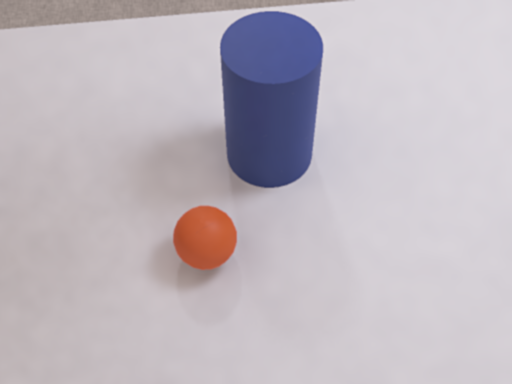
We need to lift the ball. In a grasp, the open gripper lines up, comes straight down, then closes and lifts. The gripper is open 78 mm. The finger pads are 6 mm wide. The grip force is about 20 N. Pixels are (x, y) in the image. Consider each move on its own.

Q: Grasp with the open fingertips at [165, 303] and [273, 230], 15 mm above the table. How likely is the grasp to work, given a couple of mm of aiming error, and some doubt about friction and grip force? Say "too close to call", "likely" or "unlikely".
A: unlikely

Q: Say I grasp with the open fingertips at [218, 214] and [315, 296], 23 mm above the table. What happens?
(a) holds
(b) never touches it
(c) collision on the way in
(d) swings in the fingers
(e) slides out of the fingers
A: c
